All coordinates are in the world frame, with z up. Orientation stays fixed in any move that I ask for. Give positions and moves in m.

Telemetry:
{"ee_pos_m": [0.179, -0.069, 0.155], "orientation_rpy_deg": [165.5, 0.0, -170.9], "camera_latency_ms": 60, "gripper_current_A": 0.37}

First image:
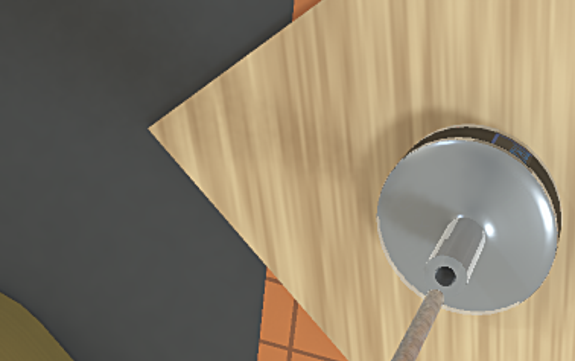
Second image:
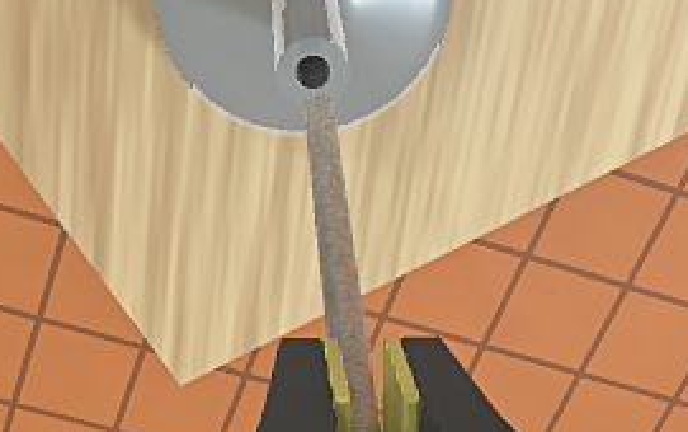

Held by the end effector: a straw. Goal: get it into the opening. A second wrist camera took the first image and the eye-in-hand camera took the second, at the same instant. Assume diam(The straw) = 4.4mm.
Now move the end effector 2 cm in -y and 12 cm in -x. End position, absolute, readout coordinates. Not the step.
[0.059, -0.089, 0.155]
